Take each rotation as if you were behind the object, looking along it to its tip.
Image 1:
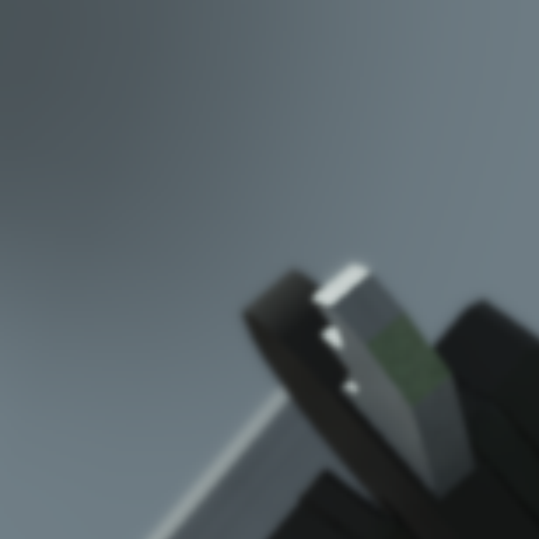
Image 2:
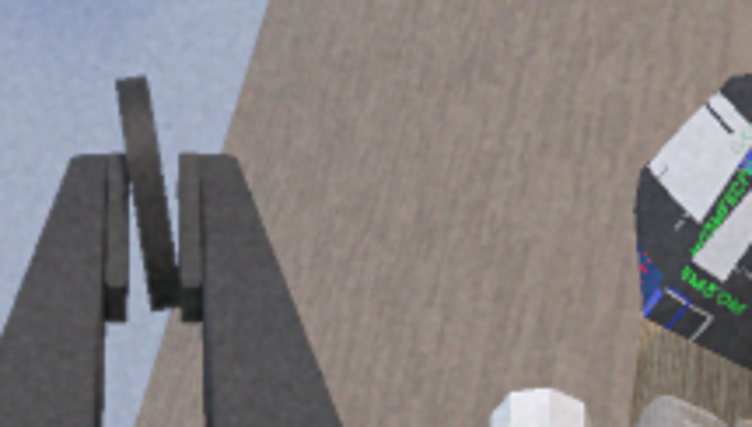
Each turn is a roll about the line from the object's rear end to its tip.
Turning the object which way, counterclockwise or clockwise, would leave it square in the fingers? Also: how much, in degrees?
Clockwise, 8.7°
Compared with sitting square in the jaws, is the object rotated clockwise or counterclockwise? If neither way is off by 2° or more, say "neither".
Counterclockwise
